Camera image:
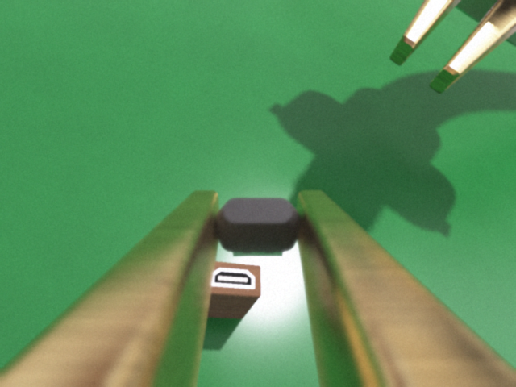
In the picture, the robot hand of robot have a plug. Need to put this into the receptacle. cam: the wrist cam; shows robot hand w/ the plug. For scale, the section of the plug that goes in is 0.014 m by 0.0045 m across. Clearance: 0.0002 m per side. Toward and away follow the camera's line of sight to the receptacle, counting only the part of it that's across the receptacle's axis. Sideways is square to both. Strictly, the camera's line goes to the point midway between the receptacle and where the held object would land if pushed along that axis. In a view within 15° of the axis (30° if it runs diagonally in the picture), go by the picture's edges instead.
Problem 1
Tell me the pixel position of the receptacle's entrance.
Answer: (233, 278)
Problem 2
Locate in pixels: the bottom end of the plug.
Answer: (257, 249)
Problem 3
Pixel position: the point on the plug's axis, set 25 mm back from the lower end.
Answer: (257, 212)
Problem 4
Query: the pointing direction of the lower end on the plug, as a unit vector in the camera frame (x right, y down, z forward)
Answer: [0.00, 0.47, 0.88]
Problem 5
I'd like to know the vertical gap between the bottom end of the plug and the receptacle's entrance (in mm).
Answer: 37 mm
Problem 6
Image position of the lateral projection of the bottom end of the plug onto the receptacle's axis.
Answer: (257, 233)
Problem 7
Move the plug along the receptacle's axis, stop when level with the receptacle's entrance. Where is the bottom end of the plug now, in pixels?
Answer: (233, 291)
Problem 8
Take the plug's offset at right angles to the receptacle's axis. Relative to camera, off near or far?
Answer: Near
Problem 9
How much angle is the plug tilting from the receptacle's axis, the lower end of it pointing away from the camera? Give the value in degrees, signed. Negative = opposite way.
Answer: 12
